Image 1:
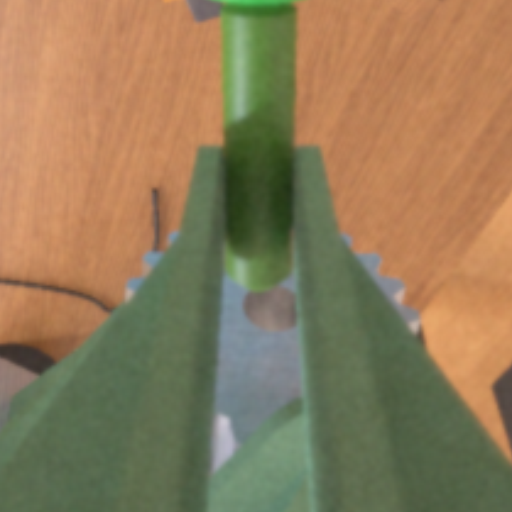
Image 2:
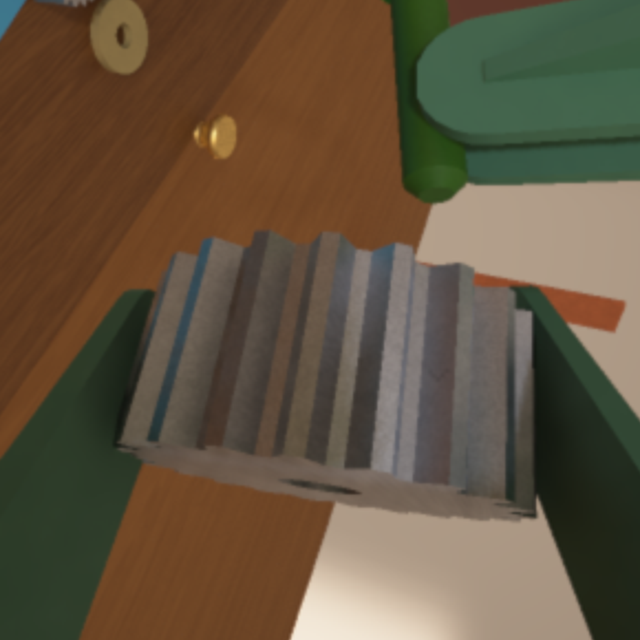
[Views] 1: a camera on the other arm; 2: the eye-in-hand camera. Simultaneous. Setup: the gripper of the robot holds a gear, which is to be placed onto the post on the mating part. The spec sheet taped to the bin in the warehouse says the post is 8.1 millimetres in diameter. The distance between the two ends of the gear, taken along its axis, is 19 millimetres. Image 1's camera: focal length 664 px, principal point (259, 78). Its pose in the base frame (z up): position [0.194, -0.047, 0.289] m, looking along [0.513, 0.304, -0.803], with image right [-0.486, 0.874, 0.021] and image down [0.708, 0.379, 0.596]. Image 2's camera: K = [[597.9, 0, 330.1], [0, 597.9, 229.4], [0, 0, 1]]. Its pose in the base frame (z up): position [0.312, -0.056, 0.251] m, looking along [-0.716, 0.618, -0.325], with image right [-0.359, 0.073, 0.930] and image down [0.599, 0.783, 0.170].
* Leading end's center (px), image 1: (273, 307)
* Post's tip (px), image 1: (259, 279)
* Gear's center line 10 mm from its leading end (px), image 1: (266, 354)
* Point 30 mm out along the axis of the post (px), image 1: (259, 463)
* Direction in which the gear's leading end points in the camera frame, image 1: [0.10, -0.89, -0.45]
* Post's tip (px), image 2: (436, 195)
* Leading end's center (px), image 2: (343, 318)
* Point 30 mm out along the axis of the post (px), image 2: (460, 456)
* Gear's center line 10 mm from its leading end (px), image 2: (331, 401)
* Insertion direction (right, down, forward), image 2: [-0.01, -0.91, 0.41]
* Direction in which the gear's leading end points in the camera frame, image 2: [0.15, -0.87, 0.47]
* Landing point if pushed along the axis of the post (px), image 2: (341, 214)
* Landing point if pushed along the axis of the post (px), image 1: (274, 225)
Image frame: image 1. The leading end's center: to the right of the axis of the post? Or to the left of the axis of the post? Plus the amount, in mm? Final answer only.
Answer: 2 mm right
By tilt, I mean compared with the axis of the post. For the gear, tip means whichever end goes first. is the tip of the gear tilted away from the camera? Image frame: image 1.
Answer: no
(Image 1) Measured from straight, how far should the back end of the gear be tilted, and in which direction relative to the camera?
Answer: 8°, toward the camera
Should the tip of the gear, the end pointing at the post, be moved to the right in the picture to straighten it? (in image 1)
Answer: No
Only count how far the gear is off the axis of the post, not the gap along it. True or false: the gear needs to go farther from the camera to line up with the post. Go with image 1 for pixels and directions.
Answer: False
